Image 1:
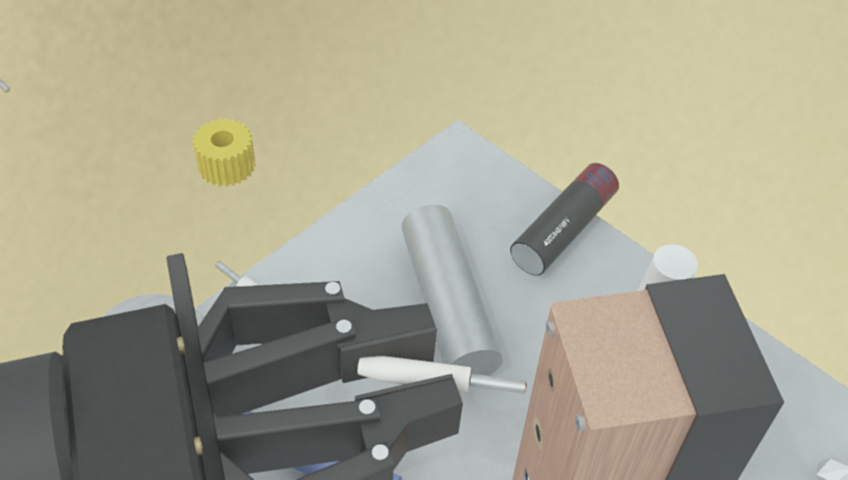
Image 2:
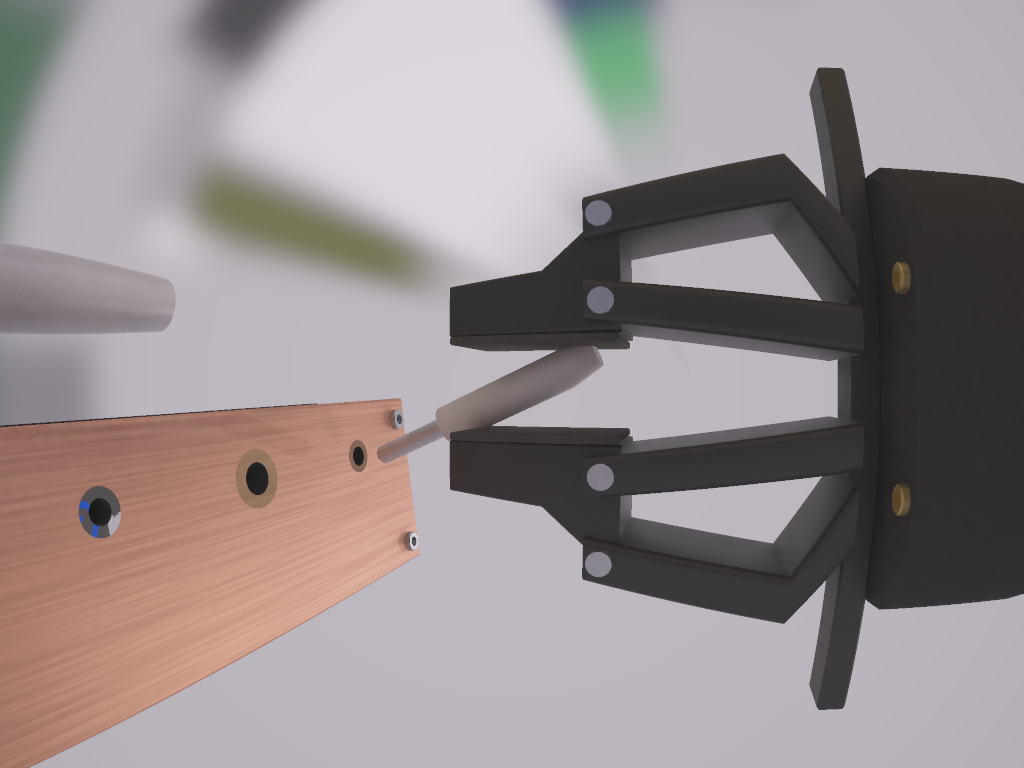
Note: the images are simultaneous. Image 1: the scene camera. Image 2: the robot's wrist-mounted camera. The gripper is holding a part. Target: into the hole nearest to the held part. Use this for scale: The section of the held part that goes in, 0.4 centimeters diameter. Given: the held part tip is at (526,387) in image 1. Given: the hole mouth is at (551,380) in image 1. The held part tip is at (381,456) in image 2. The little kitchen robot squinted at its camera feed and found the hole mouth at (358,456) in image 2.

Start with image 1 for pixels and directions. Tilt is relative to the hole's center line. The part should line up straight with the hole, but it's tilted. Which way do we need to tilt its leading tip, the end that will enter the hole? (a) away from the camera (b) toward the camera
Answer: a

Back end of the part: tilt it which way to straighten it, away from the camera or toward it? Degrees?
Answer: Toward the camera, 10°

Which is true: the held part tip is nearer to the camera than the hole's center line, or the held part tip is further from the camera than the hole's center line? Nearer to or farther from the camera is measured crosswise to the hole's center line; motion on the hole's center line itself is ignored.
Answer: Further

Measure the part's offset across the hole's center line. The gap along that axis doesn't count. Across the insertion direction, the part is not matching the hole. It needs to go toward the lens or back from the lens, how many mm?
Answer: Toward the lens, 1.9 mm.

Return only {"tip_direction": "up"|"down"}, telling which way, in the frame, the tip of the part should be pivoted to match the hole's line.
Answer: {"tip_direction": "up"}

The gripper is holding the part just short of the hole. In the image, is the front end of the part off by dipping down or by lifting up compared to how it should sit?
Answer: down
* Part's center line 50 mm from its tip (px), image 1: (368,367)
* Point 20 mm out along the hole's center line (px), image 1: (488,389)
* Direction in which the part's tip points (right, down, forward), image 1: [0.99, 0.12, -0.08]
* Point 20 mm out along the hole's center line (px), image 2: (434,451)
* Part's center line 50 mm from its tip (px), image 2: (585,359)
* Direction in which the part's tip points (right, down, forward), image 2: [-0.86, 0.41, 0.30]
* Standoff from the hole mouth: 7.7 mm
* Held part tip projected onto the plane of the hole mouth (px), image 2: (353,457)
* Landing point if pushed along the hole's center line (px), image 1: (550,383)
